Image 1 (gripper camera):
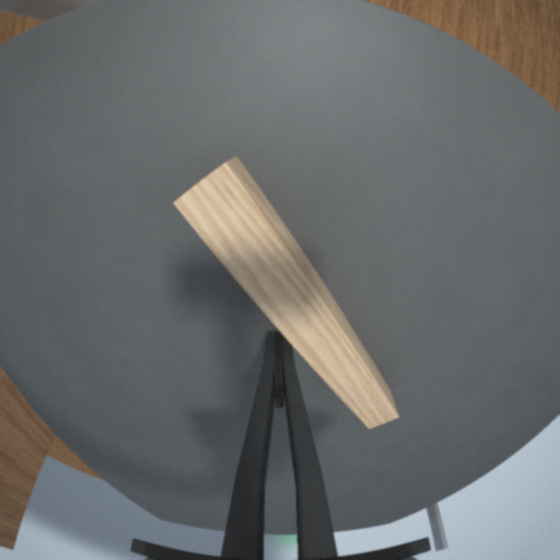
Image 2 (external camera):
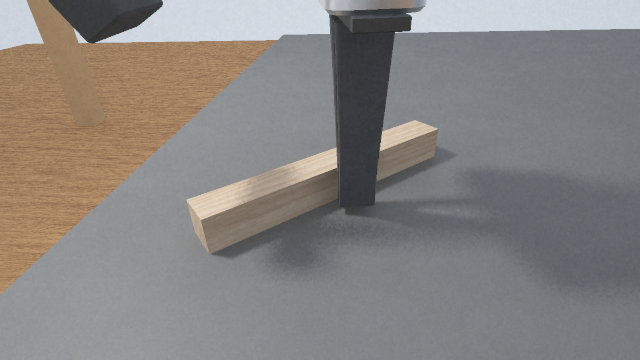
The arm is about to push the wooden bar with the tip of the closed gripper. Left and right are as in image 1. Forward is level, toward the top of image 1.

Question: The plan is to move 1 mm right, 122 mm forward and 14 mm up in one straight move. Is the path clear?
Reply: No.
